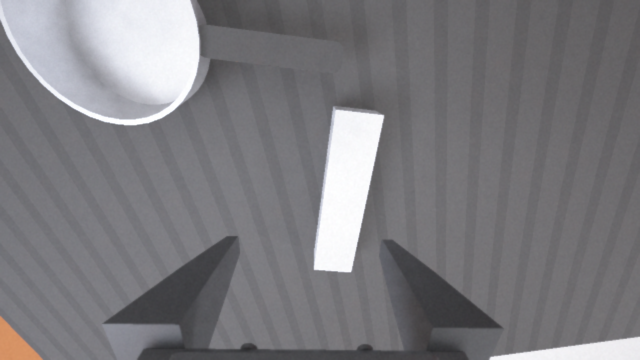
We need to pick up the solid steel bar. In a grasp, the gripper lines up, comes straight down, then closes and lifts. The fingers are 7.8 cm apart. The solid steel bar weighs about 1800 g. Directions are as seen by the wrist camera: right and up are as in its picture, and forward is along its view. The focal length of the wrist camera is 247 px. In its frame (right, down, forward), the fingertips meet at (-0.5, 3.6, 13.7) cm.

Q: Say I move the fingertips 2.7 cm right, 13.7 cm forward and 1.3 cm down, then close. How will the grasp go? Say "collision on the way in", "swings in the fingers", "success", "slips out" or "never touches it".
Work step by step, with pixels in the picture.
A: Open fingertips: (304, 224) and (374, 225)
Their height above the table: 1.8 cm
Way in: clear.
The fingers overlap it by 1.4 cm from their tips.
Width at the pads: 4.2 cm
Once gripped, the pads press on it head-on.
Weight: about 1800 g
Center of mass: (342, 195), 3.6 cm horizontally from the middle of where it's gripped
That's more twist than the pads can resist.
Answer: swings in the fingers
